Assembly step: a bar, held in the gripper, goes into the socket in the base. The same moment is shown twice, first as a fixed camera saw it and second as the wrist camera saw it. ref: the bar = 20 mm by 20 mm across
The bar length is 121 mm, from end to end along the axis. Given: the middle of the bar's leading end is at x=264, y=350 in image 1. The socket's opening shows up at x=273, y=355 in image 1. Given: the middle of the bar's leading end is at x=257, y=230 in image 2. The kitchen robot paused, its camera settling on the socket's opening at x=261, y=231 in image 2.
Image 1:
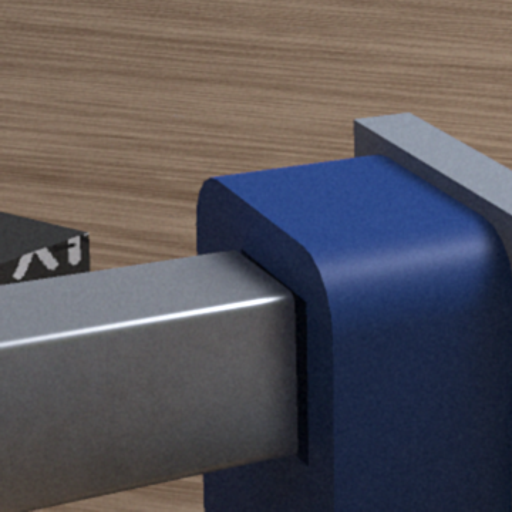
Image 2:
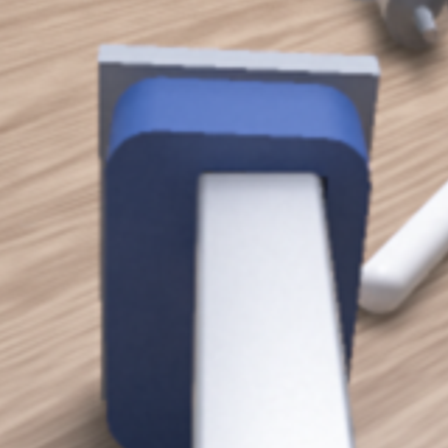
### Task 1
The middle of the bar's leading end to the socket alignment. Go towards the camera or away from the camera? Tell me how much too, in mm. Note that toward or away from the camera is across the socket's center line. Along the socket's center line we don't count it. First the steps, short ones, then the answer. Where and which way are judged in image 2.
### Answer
Image 2: tip at x=257, y=230, socket at x=261, y=231
Image 1: tip at x=264, y=350, socket at x=273, y=355
Let g be the gap along the axis, d the offset away from image 2's camera, and s the offset to the right in image 2
s ≈ -0.6 mm
In image 2 it looks -0.2 mm out along the axis: 0.44 g + 0.9 d = -0.2
In image 1 it looks 1.0 mm out along the axis: 0.94 g + 0.1 d - 0.32 s = 1.0
Solving: g = 0.9 mm, d = -0.7 mm
So: away, 0.7 mm
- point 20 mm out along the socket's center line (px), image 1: x=105, y=387
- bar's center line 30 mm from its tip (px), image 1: x=3, y=397
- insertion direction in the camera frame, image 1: [0.83, -0.11, 0.55]
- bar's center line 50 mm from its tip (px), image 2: x=266, y=390
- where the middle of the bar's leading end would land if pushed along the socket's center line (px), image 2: x=257, y=228
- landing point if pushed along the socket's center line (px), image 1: x=271, y=348

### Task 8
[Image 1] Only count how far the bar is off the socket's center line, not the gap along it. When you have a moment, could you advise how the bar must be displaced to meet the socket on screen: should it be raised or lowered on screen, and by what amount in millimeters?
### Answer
Lowered, 0.8 mm

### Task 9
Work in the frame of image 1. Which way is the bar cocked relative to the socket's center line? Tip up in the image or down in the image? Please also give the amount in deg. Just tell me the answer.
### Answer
0°
